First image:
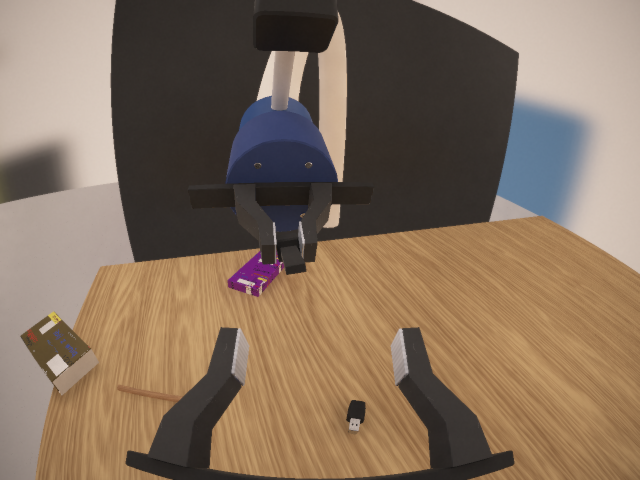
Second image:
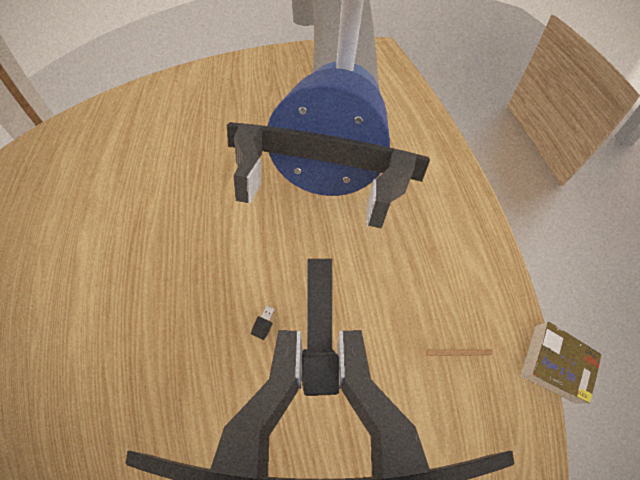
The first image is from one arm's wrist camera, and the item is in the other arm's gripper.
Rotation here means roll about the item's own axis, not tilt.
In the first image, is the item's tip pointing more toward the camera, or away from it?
Toward
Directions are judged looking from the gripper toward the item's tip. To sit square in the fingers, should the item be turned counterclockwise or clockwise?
Counterclockwise
